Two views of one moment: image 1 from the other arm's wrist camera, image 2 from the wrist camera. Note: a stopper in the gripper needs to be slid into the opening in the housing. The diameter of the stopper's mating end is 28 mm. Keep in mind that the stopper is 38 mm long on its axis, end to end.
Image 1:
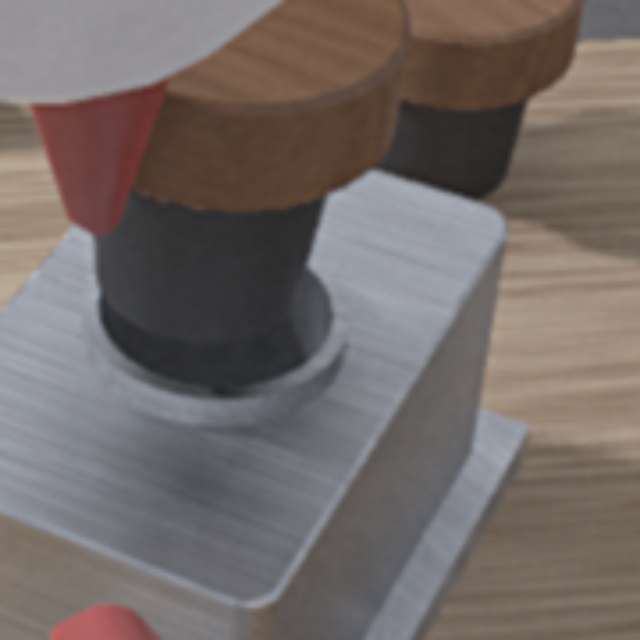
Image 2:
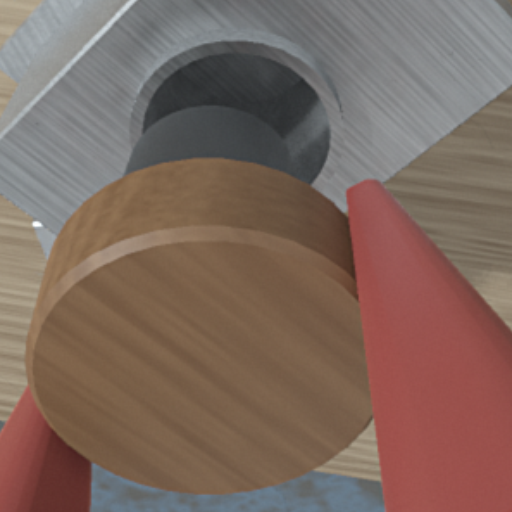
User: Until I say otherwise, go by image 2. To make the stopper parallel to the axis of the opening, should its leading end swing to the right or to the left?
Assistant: Right
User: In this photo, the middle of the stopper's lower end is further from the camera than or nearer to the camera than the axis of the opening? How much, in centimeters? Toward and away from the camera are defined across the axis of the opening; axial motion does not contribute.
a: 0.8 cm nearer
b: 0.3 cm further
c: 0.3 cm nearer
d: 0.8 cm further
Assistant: b
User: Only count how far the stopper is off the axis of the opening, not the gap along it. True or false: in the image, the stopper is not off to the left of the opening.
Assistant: False
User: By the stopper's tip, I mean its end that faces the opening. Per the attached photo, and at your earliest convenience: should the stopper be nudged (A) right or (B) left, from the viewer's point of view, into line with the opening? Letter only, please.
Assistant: A
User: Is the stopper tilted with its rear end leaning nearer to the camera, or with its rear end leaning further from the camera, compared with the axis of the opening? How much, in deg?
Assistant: 0°
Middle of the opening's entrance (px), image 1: [215, 307]
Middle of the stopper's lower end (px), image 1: [197, 275]
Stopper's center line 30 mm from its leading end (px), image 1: [223, 64]
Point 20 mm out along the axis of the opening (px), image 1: [223, 177]
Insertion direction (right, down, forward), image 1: [0.00, 0.77, 0.64]
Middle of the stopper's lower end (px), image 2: [210, 179]
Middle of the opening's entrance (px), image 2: [236, 138]
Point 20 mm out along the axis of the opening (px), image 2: [230, 217]
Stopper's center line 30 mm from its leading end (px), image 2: [208, 326]
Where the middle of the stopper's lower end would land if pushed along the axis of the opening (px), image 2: [214, 150]
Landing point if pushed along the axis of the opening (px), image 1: [195, 324]
